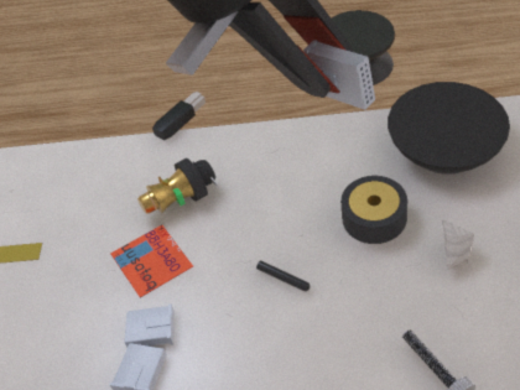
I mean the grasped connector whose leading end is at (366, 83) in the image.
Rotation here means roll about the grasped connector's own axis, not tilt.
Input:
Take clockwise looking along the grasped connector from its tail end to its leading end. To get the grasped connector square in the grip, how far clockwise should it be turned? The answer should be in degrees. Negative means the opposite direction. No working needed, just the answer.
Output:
20
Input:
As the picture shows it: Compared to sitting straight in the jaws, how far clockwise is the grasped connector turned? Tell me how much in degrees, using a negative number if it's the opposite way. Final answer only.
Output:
20
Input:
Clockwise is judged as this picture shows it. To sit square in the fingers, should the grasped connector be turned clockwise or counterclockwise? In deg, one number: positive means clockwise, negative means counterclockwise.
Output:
-20
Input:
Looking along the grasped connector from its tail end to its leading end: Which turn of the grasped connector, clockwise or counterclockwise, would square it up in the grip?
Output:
Clockwise
